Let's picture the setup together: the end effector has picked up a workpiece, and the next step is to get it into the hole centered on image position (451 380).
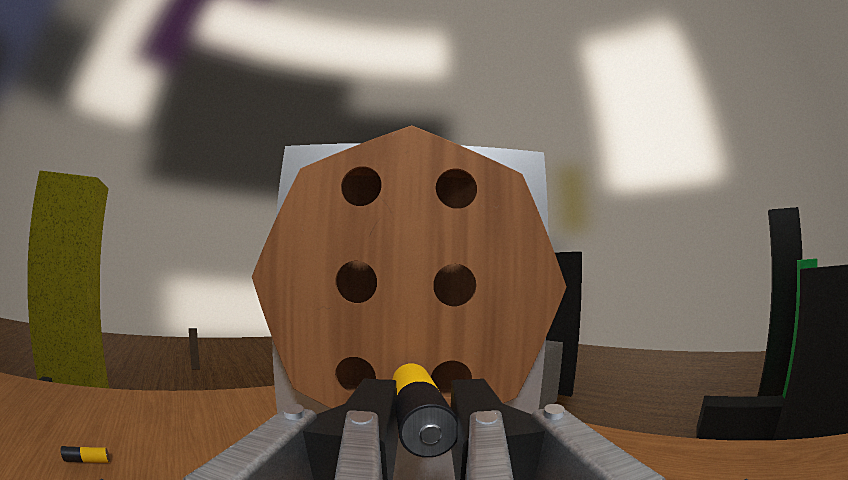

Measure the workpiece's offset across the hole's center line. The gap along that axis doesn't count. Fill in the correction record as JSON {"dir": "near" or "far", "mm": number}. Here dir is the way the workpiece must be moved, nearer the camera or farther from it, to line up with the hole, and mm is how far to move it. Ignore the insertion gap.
{"dir": "far", "mm": 3.2}
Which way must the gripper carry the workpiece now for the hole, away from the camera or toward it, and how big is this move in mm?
Away from the camera, 3.2 mm.
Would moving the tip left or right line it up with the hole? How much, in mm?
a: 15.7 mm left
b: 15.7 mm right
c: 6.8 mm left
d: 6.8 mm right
b
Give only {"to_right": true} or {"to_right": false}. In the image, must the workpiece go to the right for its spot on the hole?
{"to_right": true}
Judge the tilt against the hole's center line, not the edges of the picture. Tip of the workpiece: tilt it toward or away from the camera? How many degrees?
Toward, 5°
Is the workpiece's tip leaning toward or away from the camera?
It's leaning away from the camera.
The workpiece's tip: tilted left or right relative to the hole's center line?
Left
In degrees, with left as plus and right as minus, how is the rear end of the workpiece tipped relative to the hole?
-7°
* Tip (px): [411, 380]
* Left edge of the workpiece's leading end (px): [392, 383]
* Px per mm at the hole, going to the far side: 2.3
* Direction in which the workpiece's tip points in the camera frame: [-0.13, 0.20, 0.97]
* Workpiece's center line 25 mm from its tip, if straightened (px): [408, 408]
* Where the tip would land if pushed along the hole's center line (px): [411, 377]
